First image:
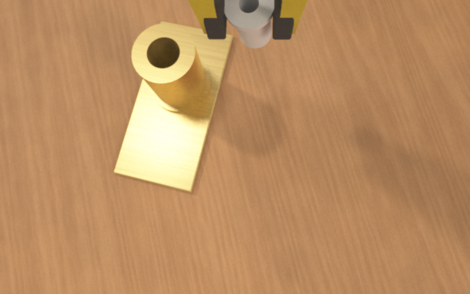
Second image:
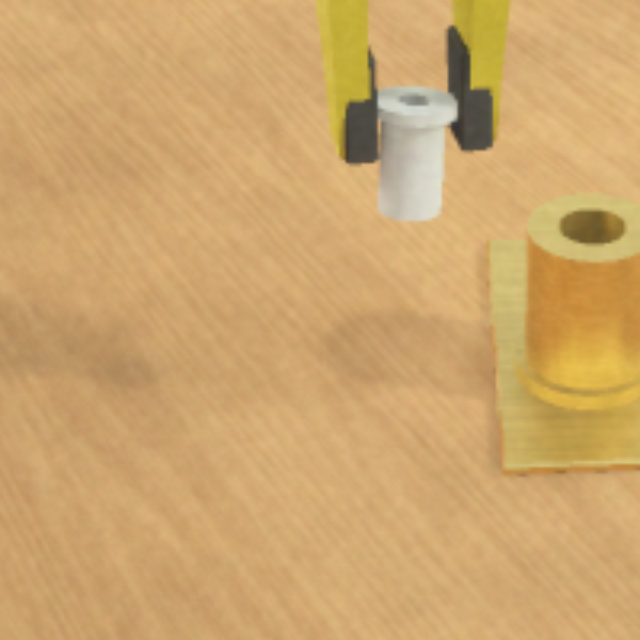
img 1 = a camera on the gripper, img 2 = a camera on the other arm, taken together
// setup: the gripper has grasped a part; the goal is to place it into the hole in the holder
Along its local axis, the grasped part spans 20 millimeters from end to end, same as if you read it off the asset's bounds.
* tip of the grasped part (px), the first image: (255, 32)
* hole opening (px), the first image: (163, 52)
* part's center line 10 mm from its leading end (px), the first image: (252, 19)
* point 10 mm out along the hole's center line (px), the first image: (155, 38)
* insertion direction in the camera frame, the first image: [0.06, 0.19, 0.98]
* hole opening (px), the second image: (592, 226)
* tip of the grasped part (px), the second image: (409, 208)
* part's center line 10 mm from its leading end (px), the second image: (412, 153)
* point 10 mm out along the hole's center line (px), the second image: (594, 178)
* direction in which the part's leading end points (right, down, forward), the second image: [-0.11, 0.91, 0.40]
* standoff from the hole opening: 0.0099 m
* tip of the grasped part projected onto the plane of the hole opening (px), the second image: (410, 258)
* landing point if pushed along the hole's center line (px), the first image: (255, 47)
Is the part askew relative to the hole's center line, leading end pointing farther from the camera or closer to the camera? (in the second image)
closer
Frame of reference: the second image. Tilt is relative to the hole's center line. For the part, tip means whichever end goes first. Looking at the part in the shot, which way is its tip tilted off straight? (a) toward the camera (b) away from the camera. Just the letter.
a
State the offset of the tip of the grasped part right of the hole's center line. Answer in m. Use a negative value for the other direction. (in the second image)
-0.0319
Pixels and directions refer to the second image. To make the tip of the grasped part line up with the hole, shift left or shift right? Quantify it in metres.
0.0319 m right
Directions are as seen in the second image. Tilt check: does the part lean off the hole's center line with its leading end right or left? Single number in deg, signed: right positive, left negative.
-4
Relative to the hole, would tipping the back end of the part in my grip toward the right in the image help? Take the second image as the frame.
No
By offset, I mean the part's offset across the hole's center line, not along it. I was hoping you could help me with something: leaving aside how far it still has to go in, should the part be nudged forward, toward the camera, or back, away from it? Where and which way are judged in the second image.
back
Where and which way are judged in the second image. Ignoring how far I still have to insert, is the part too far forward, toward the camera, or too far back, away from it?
It's too far forward.
